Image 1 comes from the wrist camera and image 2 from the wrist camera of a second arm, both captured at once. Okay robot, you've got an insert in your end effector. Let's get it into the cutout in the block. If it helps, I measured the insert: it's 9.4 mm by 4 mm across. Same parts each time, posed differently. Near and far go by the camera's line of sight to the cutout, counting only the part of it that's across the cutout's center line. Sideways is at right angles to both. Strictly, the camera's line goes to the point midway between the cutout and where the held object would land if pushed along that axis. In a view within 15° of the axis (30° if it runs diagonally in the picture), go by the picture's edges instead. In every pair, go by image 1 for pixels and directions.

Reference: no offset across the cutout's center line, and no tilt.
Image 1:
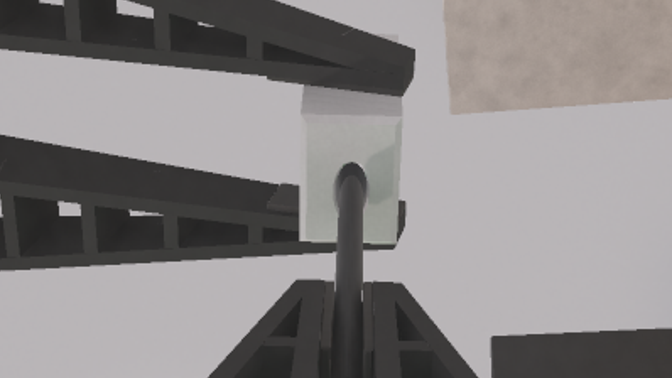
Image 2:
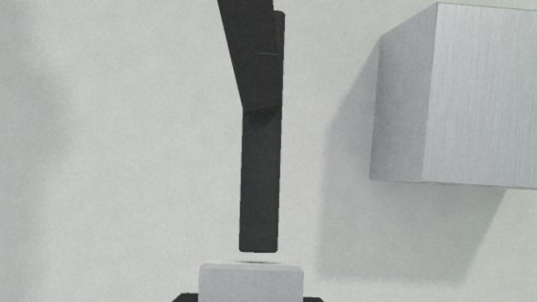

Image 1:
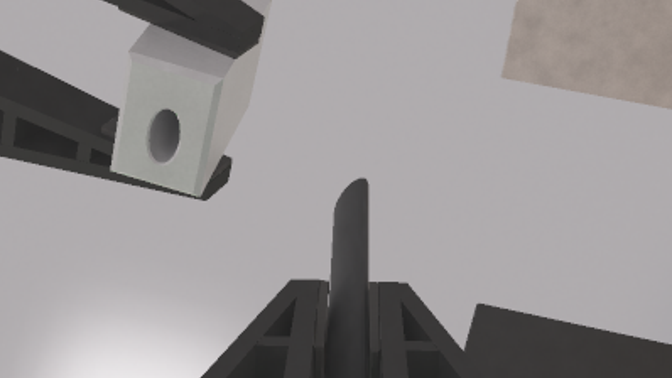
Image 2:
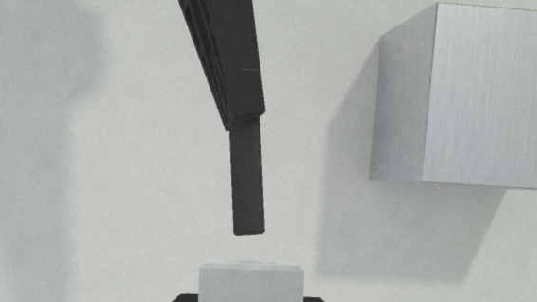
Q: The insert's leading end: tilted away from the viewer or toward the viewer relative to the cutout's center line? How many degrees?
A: Away, 5.5°

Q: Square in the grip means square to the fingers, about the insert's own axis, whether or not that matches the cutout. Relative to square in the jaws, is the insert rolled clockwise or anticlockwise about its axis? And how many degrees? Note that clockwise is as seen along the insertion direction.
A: Clockwise, 27.7°

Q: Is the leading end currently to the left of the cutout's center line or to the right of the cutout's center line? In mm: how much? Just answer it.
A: Right, 32.8 mm

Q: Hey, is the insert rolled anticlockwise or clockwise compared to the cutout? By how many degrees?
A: Clockwise, 15.3°
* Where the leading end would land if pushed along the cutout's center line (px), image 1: [356, 182]

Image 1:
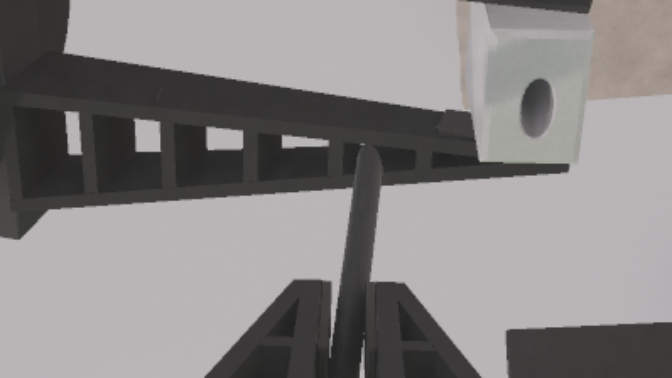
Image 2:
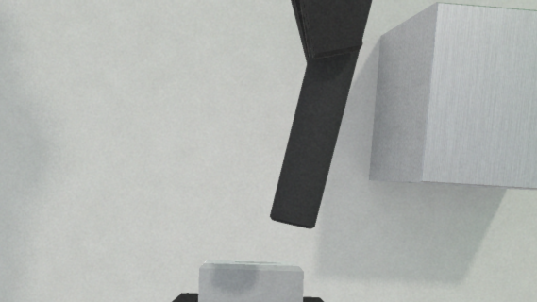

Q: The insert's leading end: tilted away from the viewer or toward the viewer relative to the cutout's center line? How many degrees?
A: Toward, 10.9°

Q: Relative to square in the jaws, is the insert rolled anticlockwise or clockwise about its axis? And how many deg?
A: Anticlockwise, 6.1°

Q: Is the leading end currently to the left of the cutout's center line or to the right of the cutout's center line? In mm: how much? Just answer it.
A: Left, 28.0 mm

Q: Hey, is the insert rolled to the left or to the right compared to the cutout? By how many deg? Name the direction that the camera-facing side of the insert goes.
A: Left, 5.7°
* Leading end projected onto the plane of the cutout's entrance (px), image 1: [369, 139]

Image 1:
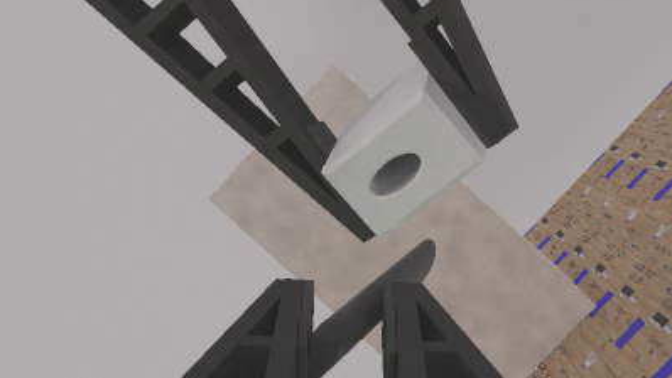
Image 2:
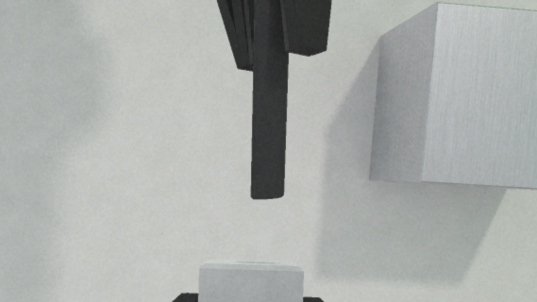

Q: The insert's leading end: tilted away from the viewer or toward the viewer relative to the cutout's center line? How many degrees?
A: Away, 7.9°

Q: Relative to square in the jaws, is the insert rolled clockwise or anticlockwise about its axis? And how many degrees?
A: Clockwise, 23.2°

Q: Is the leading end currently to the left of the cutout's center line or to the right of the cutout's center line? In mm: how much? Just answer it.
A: Right, 8.2 mm

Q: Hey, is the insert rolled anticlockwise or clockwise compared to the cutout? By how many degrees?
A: Anticlockwise, 26.0°
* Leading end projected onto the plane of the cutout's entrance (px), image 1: [428, 230]
